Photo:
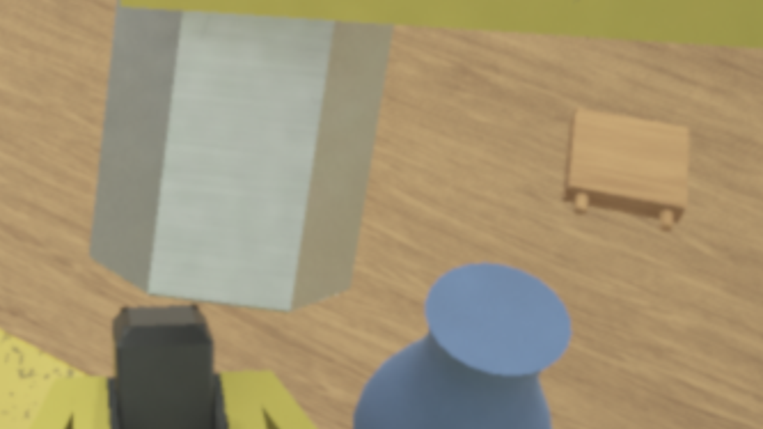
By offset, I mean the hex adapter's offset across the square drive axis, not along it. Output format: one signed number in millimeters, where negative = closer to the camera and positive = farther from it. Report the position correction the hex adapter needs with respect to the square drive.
9.4
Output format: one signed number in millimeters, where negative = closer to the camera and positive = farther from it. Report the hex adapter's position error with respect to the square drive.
-9.4
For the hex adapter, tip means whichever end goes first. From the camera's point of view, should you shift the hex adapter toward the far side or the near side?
The far side
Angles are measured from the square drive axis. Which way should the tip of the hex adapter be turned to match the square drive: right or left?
Right
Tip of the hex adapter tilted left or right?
Left
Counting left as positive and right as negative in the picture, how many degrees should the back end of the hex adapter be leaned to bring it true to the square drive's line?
8°
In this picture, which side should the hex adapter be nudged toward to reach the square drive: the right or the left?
It should be nudged toward the left.
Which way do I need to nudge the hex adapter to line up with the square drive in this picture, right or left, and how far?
Left, 5.3 mm
